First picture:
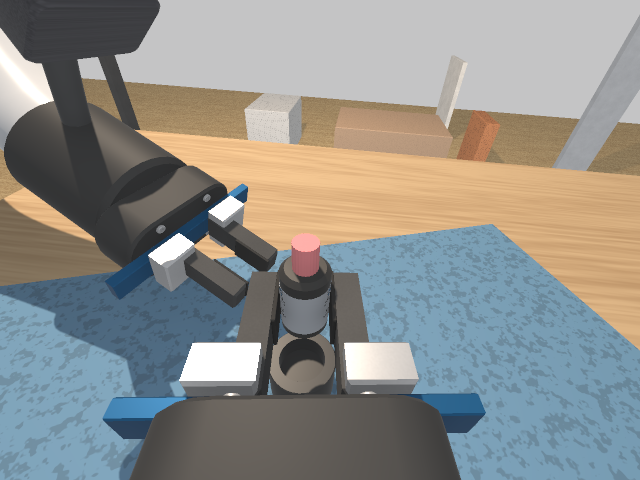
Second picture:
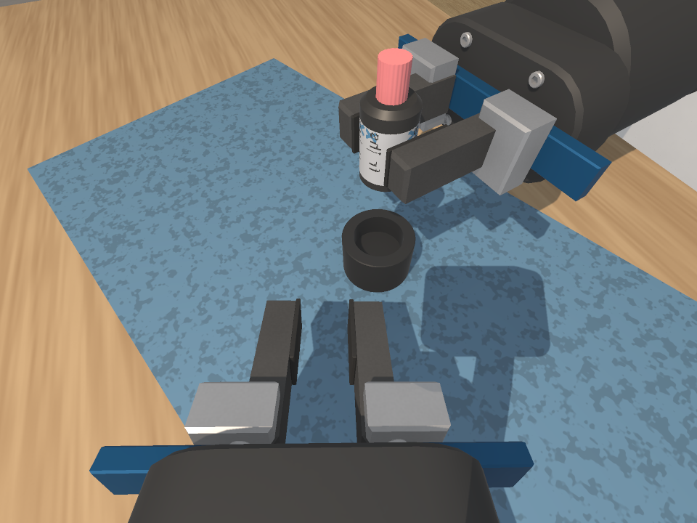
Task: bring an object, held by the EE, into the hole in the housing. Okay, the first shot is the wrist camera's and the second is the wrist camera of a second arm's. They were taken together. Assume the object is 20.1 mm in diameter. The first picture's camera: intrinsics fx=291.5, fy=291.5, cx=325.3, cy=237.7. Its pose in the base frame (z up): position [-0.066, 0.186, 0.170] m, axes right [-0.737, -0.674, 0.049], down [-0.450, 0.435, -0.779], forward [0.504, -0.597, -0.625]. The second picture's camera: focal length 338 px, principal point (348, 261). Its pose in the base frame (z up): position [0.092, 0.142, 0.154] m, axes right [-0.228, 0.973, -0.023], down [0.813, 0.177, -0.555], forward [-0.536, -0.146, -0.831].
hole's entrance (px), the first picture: (302, 358)
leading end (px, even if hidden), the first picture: (304, 320)
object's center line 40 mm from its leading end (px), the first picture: (305, 254)
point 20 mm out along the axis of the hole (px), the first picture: (302, 337)
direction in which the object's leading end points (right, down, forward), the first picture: [-0.05, 0.78, 0.63]
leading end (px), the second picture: (384, 177)
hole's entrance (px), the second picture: (378, 235)
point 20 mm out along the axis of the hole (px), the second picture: (380, 207)
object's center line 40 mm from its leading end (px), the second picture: (393, 75)
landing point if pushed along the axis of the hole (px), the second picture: (379, 233)
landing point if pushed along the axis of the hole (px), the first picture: (304, 361)
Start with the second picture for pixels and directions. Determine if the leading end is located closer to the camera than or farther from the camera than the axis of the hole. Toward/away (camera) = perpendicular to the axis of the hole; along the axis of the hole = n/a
farther
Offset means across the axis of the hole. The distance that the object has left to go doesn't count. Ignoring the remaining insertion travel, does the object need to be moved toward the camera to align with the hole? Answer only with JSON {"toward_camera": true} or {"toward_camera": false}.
{"toward_camera": true}
